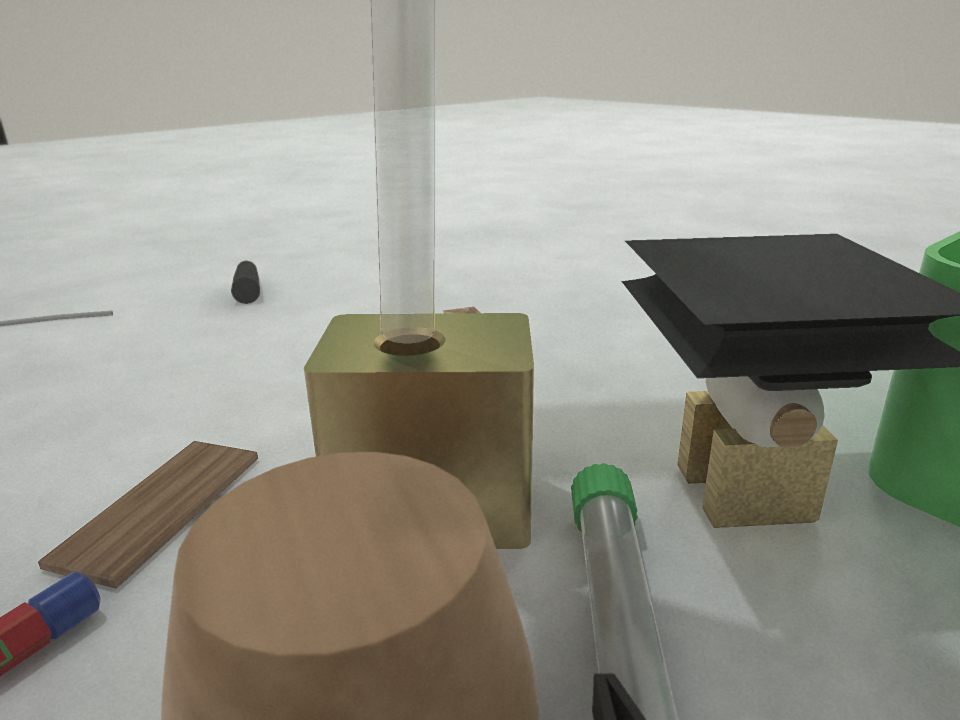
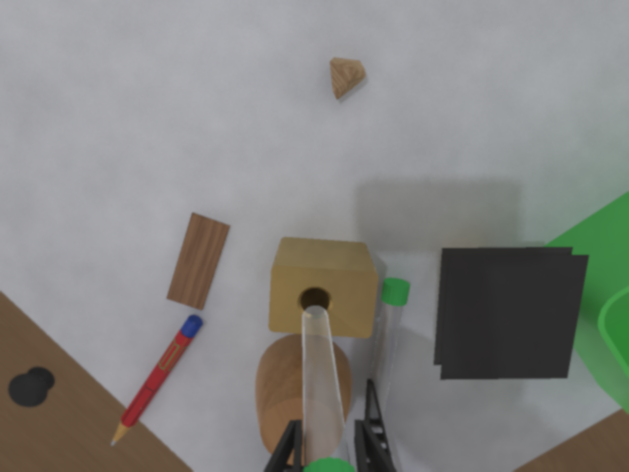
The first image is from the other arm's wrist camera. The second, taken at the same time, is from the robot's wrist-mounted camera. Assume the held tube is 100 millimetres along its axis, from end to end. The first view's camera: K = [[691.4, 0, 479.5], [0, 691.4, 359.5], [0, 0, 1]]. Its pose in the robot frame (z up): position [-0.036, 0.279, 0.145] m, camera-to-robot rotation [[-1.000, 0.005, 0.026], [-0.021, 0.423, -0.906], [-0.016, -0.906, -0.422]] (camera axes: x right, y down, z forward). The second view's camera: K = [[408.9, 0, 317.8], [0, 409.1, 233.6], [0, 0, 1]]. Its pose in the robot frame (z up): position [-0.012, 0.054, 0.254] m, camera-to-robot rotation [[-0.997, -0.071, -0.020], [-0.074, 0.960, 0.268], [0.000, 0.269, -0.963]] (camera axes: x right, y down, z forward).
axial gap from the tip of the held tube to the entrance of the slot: 4 mm
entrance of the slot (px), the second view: (315, 302)
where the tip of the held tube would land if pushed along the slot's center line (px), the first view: (408, 349)
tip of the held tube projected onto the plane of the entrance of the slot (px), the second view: (315, 312)
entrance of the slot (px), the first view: (409, 340)
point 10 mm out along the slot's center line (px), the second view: (314, 312)
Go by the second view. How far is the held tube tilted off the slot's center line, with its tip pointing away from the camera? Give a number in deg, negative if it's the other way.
1
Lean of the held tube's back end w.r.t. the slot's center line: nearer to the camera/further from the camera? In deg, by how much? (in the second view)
1 degree nearer
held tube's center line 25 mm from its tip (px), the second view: (317, 345)
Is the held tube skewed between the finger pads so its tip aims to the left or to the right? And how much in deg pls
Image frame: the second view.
3 degrees left
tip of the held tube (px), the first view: (407, 334)
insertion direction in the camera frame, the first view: [0.02, 0.91, 0.42]
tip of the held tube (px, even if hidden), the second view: (315, 316)
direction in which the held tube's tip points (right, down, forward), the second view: [-0.05, -0.25, 0.97]
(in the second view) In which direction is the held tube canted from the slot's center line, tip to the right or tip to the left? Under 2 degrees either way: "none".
left
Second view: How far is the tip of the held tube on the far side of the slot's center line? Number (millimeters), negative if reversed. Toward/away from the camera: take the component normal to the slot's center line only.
5
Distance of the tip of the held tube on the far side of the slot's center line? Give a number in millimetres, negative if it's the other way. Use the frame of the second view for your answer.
5
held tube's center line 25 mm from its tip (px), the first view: (406, 220)
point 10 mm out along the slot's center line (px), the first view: (407, 299)
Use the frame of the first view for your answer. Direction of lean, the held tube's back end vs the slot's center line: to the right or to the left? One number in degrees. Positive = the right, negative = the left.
3
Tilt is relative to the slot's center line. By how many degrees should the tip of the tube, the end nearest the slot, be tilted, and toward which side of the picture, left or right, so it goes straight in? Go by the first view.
3° to the right
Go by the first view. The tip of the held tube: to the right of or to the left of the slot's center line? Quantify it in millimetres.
0 mm
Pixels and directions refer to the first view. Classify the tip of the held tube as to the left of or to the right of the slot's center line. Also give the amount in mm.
0 mm
